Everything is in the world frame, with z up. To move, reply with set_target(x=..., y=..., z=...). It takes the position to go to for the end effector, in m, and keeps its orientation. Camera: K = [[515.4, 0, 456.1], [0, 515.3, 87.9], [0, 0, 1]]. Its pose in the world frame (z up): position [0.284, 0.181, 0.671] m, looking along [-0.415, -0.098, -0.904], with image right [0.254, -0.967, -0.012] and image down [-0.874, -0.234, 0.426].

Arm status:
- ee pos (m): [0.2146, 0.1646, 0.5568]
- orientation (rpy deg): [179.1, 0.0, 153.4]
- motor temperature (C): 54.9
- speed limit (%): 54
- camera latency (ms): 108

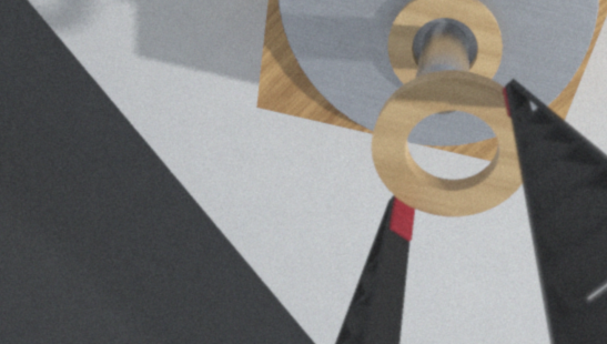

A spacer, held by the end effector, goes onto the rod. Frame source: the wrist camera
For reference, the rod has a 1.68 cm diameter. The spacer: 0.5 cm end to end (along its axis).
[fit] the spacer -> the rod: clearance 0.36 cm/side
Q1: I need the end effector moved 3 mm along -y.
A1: set_target(x=0.2146, y=0.1616, z=0.5568)
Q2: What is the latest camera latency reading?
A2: 108 ms
